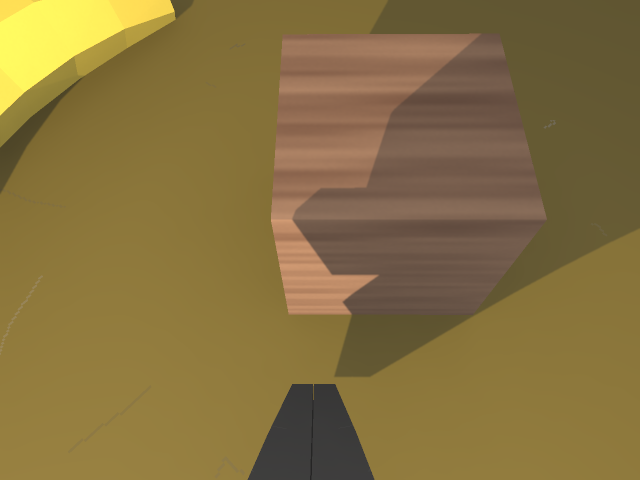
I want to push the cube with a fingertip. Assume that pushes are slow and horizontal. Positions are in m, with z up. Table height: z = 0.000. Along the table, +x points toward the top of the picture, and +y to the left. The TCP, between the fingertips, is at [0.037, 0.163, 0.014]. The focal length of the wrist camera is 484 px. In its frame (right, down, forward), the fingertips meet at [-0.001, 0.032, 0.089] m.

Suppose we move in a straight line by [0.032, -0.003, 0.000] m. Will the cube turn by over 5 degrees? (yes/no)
yes

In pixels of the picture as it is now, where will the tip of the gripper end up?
[328, 255]

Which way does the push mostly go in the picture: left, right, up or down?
up

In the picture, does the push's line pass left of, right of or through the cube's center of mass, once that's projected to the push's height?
Left of it

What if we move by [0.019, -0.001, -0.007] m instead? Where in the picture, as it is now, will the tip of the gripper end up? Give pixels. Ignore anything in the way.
[321, 326]

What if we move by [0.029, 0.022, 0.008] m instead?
[203, 255]
